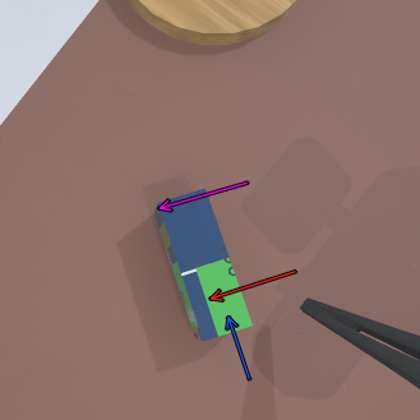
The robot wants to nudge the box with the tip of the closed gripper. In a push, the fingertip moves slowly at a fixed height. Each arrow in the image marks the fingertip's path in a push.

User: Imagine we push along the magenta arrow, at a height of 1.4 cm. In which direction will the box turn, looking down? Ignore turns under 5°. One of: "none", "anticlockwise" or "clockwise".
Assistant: anticlockwise

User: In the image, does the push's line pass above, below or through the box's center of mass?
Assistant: Above it

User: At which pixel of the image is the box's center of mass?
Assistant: (200, 265)

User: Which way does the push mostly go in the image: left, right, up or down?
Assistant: left

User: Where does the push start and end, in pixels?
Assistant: From (247, 182) to (159, 208)
